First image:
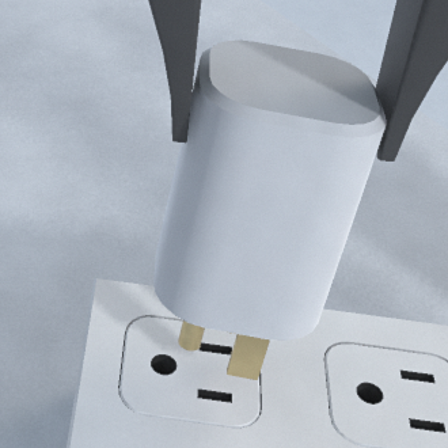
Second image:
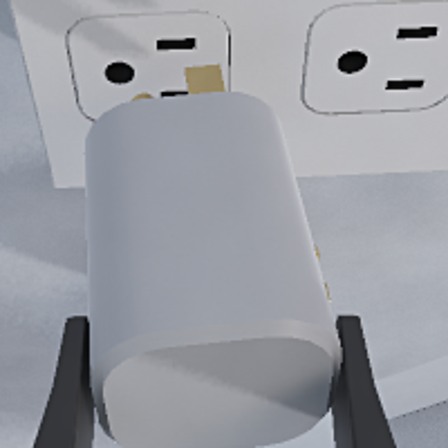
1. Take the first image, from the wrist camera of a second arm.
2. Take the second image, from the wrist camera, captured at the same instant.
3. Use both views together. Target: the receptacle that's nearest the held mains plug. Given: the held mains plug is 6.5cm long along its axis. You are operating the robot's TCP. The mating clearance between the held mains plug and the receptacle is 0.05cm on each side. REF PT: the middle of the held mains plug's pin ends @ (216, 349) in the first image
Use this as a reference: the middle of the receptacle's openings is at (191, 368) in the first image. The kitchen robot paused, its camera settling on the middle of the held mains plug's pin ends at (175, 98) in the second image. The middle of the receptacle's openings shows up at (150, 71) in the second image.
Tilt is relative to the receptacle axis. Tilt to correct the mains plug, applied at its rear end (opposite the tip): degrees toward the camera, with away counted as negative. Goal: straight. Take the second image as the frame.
-6°
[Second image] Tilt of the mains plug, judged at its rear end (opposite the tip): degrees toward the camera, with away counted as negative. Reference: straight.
6°
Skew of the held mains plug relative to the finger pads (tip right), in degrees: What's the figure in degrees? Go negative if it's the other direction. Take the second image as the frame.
-6
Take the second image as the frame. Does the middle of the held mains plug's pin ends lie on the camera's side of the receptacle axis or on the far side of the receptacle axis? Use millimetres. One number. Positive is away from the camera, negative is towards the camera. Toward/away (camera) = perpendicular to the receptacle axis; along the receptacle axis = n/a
0.2
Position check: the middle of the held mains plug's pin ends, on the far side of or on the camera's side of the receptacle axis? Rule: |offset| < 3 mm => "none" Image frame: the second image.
none
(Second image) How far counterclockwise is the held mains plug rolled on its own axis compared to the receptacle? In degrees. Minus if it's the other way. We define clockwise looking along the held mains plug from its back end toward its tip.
0
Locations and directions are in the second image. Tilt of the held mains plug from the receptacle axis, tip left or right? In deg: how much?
Left, 4°
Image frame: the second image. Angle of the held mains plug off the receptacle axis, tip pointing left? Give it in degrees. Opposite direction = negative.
4
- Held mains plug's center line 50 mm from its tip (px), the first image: (273, 148)
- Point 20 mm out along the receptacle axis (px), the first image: (203, 302)
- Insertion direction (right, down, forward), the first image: [-0.07, 0.82, 0.56]
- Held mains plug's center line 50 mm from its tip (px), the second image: (206, 314)
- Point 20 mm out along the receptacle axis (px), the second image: (151, 150)
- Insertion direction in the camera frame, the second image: [-0.03, -0.80, 0.59]
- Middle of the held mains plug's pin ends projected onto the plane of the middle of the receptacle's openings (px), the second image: (174, 72)
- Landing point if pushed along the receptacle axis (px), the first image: (211, 372)
